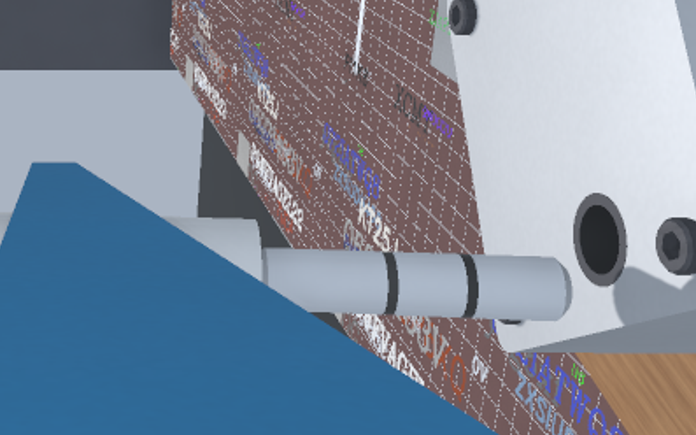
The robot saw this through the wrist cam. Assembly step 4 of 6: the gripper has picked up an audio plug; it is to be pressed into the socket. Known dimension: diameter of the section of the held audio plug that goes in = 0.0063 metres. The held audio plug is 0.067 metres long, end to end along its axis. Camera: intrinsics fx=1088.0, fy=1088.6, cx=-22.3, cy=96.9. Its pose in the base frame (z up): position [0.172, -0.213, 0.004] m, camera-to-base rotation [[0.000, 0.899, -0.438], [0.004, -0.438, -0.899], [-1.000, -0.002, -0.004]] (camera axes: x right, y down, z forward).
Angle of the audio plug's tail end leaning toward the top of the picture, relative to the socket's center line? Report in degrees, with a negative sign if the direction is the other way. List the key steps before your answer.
Leading end at (563, 289)
20 mm back along its center line: (355, 281)
If it were straight, that would be at (362, 289)
The difference has a component of 6.6 px toward the top of the picture
At about 10.08 px/mm, that's 6.6 / 10.08 = 0.7 mm
Its tail end leans asin(0.7 / 20) = 2° that way, so its leading end points toward the bottom of the picture
Answer: 2
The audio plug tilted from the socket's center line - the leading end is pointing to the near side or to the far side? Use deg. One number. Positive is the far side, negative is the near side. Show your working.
If it were straight, the audio plug would be seen about 62° from end-on
It's seen about 70° from end-on
Its tail end leans 70 - 62 = 8° to the far side, so its leading end points to the near side
Answer: -8
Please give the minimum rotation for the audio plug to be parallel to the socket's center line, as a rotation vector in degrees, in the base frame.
[-7, 4, 0]
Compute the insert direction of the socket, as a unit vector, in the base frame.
[0.00, 0.00, -1.00]
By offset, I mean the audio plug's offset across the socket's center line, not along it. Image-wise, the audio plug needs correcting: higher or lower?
Higher
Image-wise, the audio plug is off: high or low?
Low
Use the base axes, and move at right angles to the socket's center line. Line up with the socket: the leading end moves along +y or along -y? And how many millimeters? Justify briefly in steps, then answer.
Move toward the bottom of the picture ≈ -5.0 mm, along [0.95, -0.30, 0.00]
Move to the far side ≈ 1.9 mm, along [-0.30, -0.95, 0.00]
y: -5.0 × -0.3 + 1.9 × -0.95 = -0.3 mm
Answer: 0.3 mm -y
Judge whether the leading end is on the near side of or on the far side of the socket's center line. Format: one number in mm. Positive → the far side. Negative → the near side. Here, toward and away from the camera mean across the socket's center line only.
-1.9
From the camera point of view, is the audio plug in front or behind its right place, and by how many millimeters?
In front, 1.9 mm
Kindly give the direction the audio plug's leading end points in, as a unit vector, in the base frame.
[0.07, 0.12, -0.99]
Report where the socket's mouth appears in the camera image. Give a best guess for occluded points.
(599, 239)
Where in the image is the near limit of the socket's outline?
(619, 238)
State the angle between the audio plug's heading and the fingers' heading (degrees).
98
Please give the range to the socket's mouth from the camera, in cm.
12.9 cm
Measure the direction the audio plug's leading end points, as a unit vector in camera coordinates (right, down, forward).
[0.99, 0.01, -0.14]
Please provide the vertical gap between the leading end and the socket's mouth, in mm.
5.1
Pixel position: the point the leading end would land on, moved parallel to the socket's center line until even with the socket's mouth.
(614, 289)
